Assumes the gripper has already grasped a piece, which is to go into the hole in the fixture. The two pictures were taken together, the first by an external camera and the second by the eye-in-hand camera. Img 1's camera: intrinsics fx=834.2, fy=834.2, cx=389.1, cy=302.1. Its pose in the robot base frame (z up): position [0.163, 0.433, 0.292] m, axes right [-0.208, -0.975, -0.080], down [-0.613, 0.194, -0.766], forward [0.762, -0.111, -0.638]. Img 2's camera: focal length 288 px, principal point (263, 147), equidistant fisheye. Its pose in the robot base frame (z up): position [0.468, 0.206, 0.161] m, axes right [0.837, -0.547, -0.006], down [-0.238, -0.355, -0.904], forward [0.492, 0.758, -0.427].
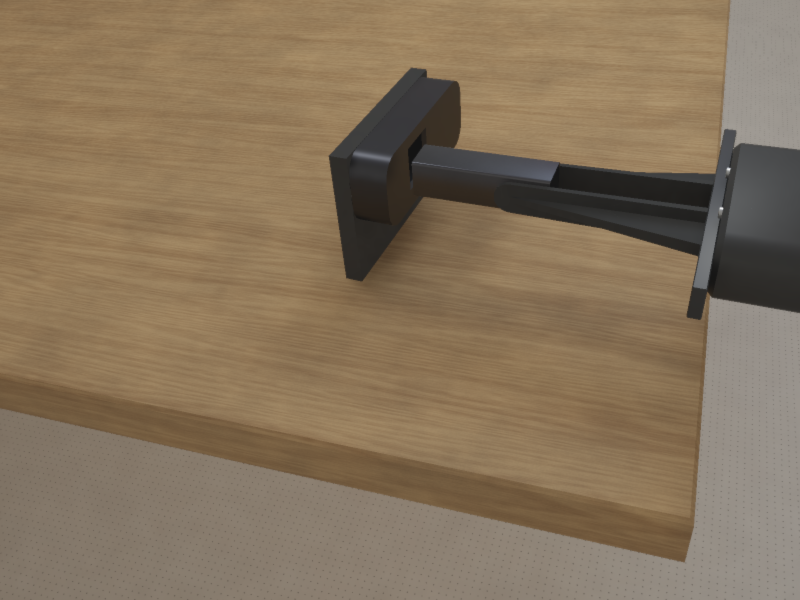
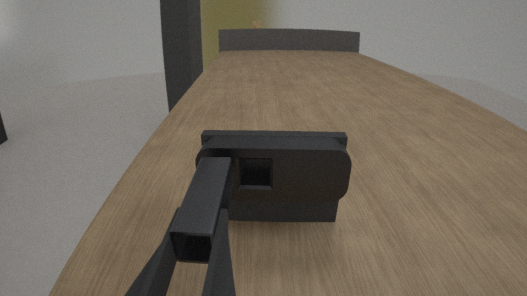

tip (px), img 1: (419, 169)
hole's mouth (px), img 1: (418, 158)
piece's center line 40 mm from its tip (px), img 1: (494, 180)
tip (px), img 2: (217, 170)
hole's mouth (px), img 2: (254, 174)
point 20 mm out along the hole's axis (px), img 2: (252, 190)
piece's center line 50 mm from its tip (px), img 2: (202, 220)
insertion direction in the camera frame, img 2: [0.05, -0.43, 0.90]
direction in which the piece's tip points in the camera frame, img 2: [0.02, -0.43, 0.90]
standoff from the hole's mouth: 10.9 mm
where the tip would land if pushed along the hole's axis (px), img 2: (220, 162)
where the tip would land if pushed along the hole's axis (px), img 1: (400, 166)
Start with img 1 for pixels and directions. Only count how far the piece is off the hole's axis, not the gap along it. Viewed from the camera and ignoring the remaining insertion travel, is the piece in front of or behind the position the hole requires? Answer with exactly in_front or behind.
in_front
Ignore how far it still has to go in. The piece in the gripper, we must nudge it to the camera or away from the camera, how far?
Away from the camera, 24.0 mm.
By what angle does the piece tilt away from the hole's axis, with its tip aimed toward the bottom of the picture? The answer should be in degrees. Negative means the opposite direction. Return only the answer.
1
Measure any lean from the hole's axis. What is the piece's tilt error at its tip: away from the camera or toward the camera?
The tip is off by 2° toward the camera.
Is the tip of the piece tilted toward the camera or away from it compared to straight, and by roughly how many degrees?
Toward the camera, 2°
